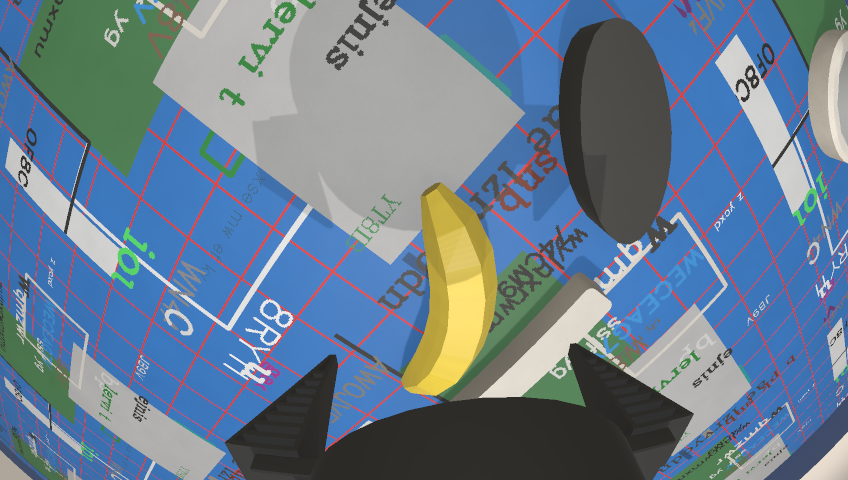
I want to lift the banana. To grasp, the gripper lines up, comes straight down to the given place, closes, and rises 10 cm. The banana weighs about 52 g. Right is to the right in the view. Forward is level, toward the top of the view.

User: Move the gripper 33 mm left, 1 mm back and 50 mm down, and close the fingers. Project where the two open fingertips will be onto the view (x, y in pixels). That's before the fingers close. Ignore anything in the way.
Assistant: (290, 293) and (468, 288)

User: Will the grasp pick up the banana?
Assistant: No
